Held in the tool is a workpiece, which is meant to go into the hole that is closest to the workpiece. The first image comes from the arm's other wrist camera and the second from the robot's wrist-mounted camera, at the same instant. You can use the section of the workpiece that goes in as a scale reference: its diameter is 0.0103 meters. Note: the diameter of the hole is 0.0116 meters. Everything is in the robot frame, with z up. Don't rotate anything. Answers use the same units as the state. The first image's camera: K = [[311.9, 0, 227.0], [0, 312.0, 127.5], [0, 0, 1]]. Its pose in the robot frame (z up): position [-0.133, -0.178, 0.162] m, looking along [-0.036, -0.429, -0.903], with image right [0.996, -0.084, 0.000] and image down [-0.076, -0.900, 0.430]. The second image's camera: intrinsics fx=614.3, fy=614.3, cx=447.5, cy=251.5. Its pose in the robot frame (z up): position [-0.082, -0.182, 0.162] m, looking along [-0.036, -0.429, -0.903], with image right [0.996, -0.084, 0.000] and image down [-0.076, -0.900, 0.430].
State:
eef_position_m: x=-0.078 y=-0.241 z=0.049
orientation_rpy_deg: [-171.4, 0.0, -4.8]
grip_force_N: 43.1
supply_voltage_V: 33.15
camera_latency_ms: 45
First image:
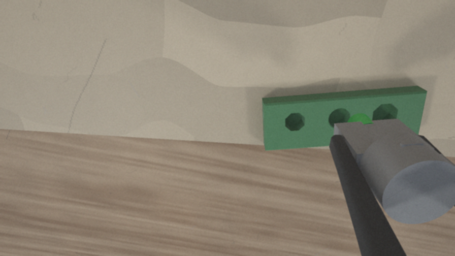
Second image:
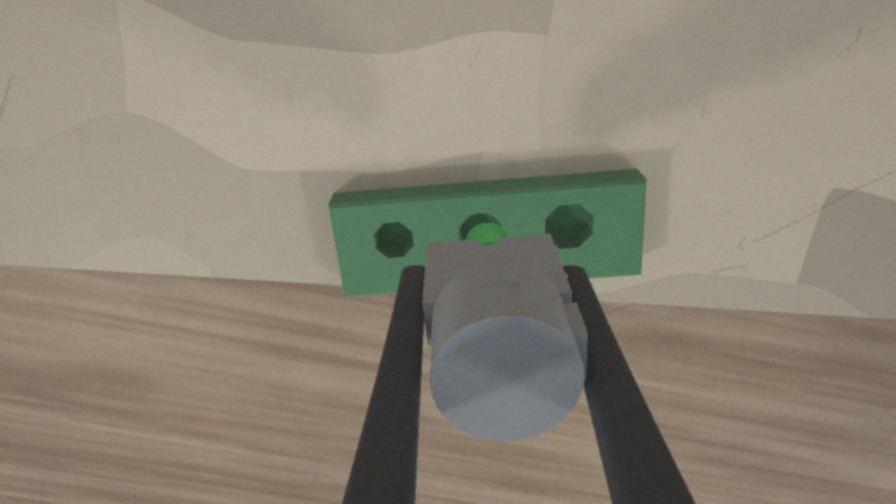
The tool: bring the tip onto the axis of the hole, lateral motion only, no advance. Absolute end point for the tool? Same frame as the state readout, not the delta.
x=-0.079 y=-0.248 z=0.049
